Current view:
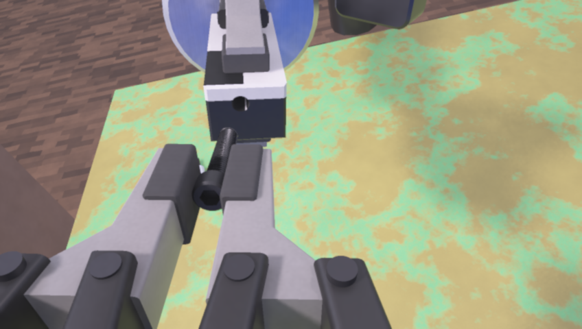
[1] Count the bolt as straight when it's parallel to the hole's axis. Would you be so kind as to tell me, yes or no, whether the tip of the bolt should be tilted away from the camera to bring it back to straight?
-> No
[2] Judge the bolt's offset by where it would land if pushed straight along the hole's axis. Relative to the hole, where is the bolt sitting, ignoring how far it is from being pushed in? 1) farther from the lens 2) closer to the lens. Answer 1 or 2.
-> 2
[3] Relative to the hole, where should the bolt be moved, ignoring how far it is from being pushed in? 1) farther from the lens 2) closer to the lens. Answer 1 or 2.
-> 1
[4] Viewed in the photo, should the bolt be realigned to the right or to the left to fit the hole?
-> Right
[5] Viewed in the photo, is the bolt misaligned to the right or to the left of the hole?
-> Left
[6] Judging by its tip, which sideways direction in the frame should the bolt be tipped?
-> Left
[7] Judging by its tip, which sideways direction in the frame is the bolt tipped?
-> Right
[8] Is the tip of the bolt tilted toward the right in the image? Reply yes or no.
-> yes
